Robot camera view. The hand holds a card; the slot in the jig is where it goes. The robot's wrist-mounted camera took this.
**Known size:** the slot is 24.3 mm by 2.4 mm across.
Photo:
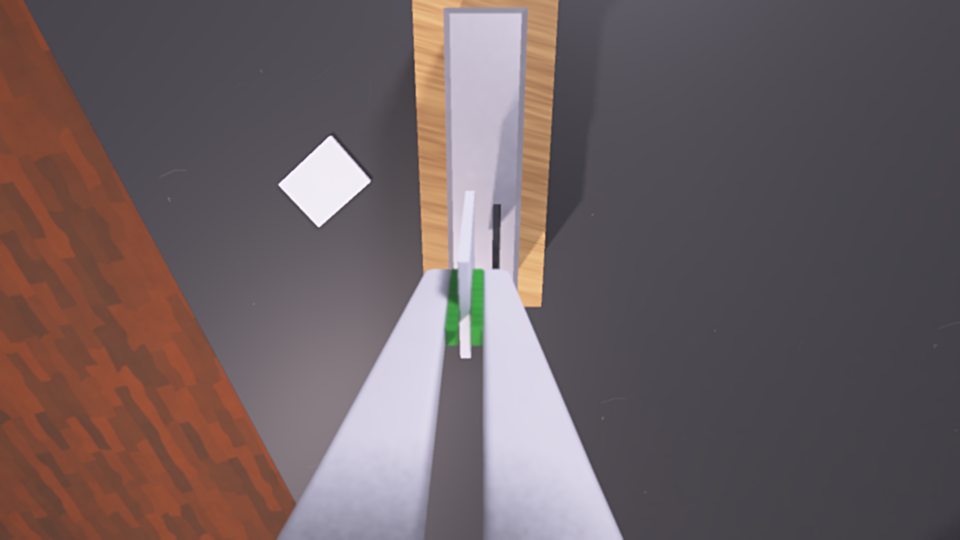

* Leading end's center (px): (470, 234)
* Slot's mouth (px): (496, 245)
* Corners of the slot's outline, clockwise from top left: (492, 203), (501, 203), (499, 284), (491, 283)
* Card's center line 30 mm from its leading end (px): (465, 307)
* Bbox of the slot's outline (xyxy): [491, 203, 501, 284]
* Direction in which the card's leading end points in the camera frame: [0.02, -0.55, 0.83]
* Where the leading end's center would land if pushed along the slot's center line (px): (471, 223)
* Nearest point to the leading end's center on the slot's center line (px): (497, 258)
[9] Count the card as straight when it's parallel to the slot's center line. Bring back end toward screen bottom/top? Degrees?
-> Toward screen top, 15°
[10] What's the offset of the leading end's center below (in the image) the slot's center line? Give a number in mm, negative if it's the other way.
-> -6.5
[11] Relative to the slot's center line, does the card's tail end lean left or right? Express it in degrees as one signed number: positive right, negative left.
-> -1
